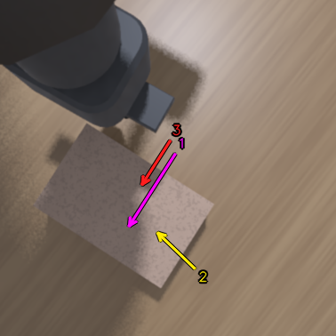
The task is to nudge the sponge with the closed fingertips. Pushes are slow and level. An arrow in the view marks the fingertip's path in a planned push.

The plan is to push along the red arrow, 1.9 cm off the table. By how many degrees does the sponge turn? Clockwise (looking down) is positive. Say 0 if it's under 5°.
0
